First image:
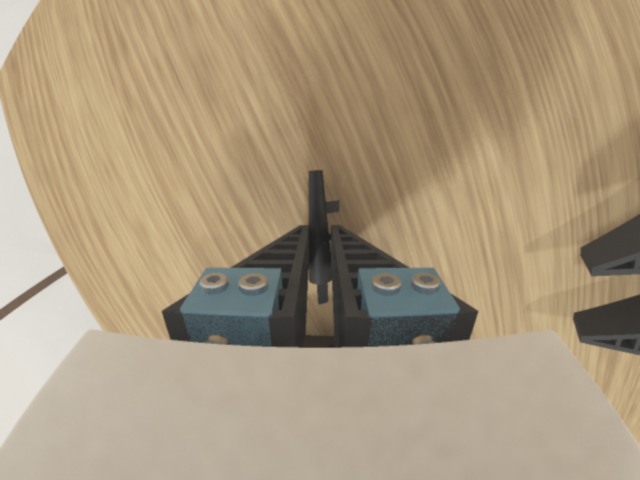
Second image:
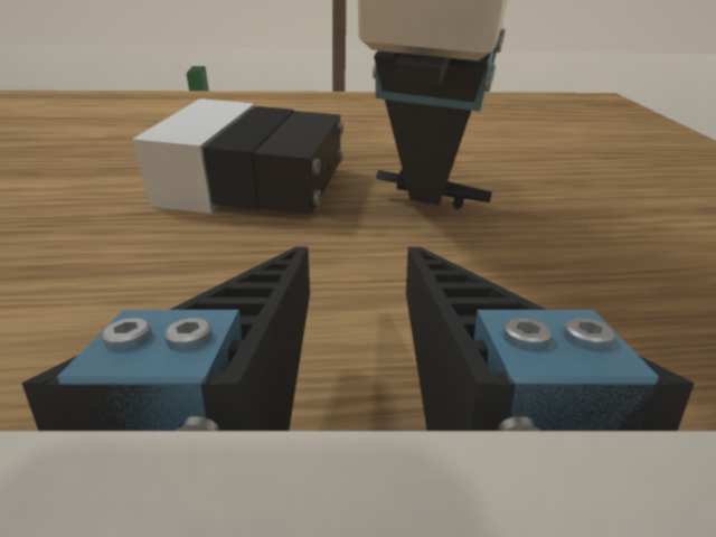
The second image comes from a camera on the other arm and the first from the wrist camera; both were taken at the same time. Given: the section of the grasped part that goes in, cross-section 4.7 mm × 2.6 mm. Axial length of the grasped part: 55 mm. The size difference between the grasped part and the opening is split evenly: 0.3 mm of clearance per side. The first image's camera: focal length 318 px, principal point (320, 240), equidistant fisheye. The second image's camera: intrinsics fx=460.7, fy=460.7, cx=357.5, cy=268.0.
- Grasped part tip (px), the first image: (322, 302)
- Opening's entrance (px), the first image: (332, 346)
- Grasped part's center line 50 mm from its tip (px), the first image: (316, 184)
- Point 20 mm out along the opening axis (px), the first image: (327, 311)
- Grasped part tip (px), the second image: (376, 175)
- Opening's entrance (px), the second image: (328, 168)
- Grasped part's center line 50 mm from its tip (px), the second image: (479, 195)
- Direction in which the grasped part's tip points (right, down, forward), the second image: [-0.96, -0.22, 0.15]
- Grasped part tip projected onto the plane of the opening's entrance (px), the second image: (329, 170)
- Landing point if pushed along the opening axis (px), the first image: (328, 343)
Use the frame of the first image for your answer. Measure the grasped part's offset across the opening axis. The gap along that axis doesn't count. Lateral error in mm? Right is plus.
-2 mm
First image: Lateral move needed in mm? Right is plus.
2 mm
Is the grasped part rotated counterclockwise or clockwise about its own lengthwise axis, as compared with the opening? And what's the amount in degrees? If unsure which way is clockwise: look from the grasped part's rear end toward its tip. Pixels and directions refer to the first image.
Unclear from this view: somewhere between 20° counterclockwise and 55° counterclockwise. I'd look again from closer, or from another side.
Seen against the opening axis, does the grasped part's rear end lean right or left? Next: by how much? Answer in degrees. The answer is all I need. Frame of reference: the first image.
Right, 5°
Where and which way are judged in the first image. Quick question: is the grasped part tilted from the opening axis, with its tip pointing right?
No
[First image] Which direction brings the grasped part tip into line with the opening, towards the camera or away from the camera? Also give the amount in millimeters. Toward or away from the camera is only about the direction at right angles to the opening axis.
Towards, 2 mm
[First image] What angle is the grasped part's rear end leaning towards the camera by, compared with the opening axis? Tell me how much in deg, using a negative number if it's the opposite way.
-2
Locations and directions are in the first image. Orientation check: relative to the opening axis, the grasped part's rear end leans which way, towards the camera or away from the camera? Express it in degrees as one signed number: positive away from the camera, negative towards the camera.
2
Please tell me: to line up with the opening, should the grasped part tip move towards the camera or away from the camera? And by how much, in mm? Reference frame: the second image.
Towards, 3 mm
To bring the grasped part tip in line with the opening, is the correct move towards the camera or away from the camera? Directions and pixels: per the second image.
Towards
